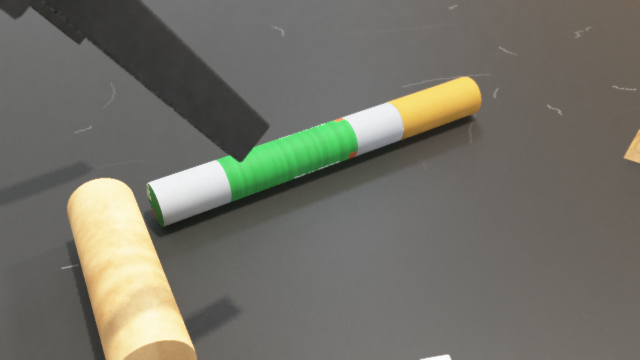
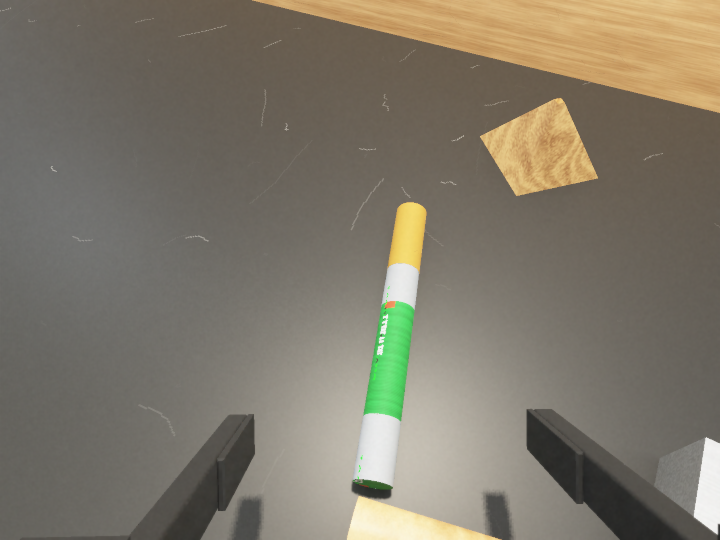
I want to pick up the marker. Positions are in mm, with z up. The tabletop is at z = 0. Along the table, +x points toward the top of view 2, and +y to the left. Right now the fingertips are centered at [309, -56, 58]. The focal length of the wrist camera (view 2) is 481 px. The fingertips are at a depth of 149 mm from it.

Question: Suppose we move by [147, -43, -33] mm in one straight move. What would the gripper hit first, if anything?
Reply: Nothing

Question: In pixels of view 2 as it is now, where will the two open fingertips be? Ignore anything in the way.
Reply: [380, 170] and [536, 168]

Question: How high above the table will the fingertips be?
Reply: 25 mm
